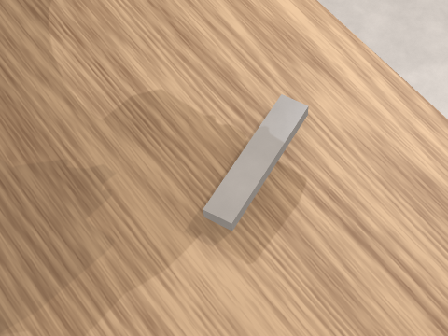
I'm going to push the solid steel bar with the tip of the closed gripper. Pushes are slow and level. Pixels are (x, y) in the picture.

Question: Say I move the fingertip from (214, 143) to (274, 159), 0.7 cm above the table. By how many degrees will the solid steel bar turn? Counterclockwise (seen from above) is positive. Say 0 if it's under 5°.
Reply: -21
